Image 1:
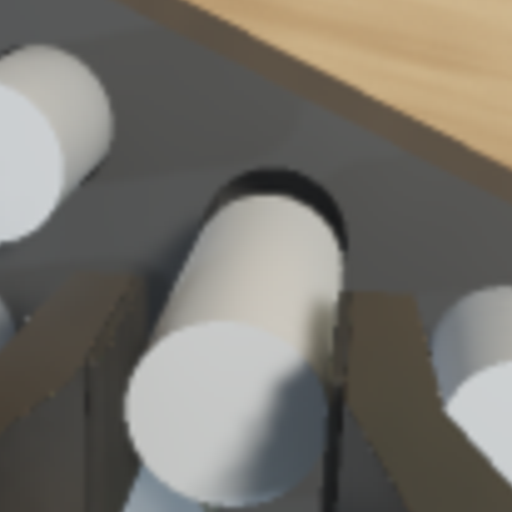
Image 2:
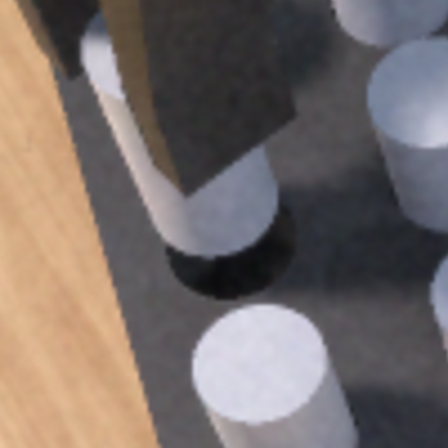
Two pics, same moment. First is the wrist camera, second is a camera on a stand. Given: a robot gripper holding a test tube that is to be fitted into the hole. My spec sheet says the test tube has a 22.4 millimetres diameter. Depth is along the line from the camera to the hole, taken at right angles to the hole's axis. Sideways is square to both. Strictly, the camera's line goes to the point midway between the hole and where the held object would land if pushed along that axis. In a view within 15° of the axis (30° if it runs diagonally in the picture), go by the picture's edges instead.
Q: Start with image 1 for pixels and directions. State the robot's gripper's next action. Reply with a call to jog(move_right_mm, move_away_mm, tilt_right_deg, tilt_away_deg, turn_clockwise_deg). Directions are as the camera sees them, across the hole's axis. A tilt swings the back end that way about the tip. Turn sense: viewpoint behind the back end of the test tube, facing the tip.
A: jog(-0.2, 0.1, 0, 0, 0)
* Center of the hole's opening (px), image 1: [273, 240]
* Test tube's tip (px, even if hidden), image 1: [267, 266]
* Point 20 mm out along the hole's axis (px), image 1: [261, 281]
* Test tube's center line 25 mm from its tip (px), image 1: [250, 328]
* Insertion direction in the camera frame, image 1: [0.13, -0.37, 0.92]
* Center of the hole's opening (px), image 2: [232, 242]
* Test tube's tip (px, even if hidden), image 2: [215, 204]
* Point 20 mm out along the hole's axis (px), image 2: [208, 185]
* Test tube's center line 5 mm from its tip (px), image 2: [209, 190]
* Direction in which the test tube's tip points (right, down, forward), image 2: [0.00, 0.39, 0.92]
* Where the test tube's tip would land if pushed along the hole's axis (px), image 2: [231, 241]
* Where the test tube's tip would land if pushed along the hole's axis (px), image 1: [274, 240]
